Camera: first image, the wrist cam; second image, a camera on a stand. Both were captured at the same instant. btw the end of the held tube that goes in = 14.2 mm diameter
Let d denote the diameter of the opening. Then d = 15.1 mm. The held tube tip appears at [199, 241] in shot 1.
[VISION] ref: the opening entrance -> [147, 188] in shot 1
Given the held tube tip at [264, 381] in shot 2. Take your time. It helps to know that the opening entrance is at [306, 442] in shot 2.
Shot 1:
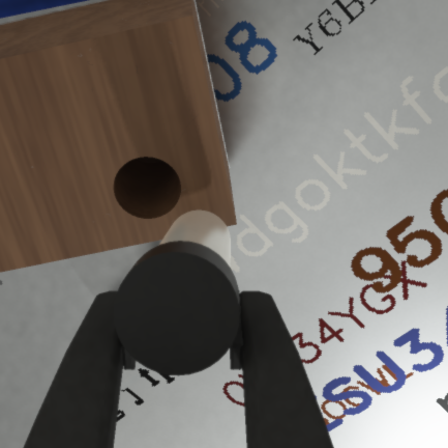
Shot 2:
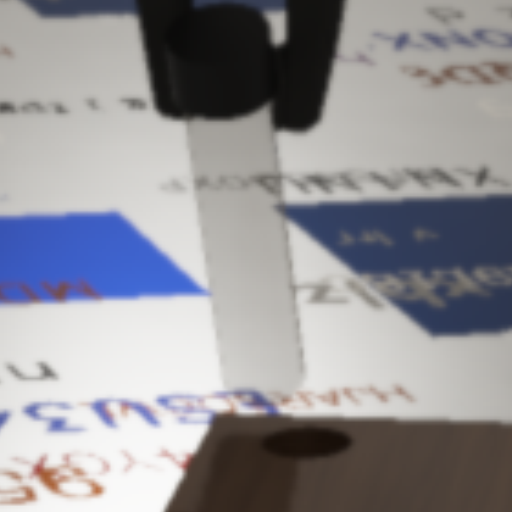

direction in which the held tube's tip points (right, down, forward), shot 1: [0.04, -0.20, 0.98]
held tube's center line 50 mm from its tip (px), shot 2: [233, 146]

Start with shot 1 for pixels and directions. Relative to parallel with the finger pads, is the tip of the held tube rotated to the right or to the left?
right
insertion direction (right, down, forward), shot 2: [0.06, 0.96, 0.28]

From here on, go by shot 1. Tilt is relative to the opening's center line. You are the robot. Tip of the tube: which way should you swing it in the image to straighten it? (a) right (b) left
b

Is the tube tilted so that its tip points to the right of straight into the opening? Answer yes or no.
yes
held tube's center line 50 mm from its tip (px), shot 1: [186, 283]
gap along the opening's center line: 6 mm

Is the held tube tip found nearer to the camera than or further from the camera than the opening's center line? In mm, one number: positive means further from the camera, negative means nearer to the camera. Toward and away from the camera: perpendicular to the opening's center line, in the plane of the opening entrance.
10
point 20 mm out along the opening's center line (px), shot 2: [303, 328]

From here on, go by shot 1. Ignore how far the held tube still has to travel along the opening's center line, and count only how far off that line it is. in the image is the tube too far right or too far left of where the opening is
too far right

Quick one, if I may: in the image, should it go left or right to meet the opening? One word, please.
left

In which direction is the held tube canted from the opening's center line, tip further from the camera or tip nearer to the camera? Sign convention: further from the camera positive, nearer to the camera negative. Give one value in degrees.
21

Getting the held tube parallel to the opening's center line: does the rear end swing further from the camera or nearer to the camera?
further
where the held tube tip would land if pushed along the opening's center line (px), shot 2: [265, 415]
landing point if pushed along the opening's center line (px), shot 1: [198, 228]
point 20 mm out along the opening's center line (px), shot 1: [144, 230]

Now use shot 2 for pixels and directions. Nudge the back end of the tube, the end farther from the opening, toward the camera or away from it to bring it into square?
Away from it

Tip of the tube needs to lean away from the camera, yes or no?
No
